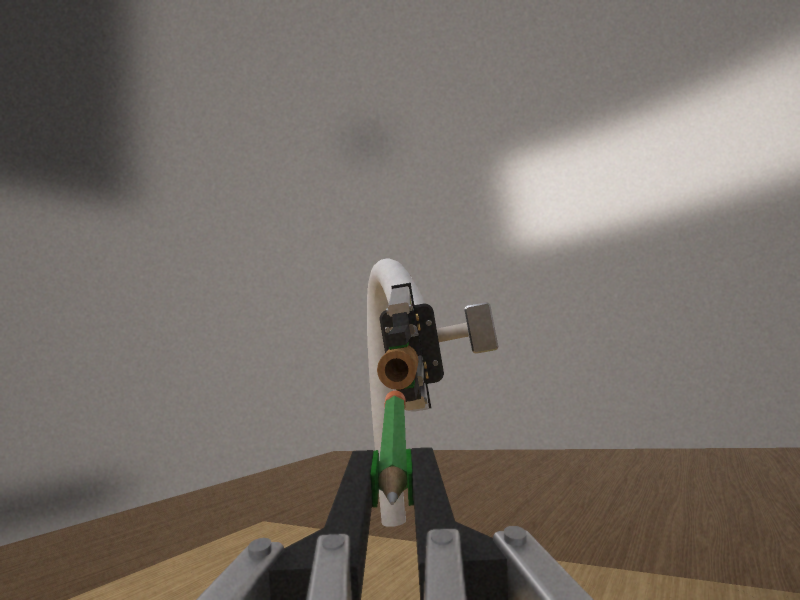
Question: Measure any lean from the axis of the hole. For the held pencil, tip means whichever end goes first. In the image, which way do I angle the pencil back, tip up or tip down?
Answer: Tip down
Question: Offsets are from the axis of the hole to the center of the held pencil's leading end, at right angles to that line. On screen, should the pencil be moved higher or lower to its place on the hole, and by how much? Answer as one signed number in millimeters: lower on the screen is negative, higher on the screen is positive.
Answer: +13.2 mm
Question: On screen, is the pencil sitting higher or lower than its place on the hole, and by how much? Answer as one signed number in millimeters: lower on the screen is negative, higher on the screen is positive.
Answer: -13.2 mm
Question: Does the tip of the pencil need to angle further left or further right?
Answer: Further right
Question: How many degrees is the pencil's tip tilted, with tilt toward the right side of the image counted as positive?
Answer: -4°
